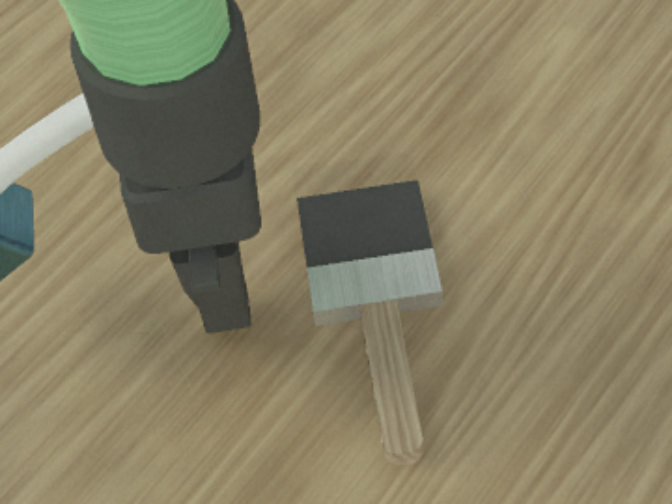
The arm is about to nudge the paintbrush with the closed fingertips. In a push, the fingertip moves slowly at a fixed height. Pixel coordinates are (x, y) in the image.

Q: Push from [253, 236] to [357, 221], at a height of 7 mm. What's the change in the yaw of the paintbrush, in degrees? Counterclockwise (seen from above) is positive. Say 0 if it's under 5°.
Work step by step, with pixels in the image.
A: In the image, it goes mostly right.
The center of mass is at [375, 289].
The push's line passes above the center of mass.
Pushing right, above the center of mass, turns it clockwise.
Answer: -22
